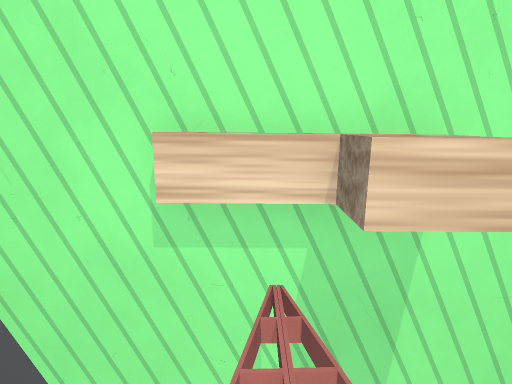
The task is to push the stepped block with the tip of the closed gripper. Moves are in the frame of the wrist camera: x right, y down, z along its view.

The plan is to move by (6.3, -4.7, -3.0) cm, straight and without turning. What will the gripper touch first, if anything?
The stepped block

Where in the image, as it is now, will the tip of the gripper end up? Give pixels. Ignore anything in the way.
(419, 211)

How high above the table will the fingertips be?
4.3 cm

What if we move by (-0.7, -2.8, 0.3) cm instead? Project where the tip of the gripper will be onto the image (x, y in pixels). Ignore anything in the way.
(263, 242)
